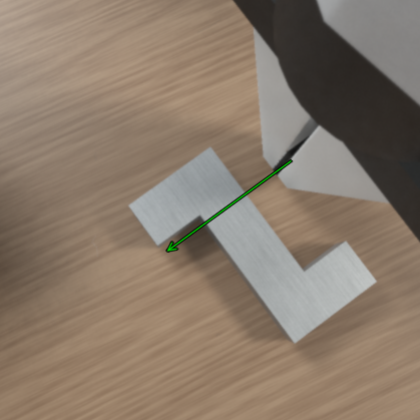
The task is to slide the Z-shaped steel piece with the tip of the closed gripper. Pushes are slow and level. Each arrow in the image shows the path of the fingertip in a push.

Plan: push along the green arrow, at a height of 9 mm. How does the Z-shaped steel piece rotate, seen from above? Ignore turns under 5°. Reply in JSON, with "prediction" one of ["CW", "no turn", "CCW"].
{"prediction": "CCW"}

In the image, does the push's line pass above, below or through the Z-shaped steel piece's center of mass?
Above it

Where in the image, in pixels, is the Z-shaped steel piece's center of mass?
(249, 244)

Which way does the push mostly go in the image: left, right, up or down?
left

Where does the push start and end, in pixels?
From (290, 161) to (168, 250)
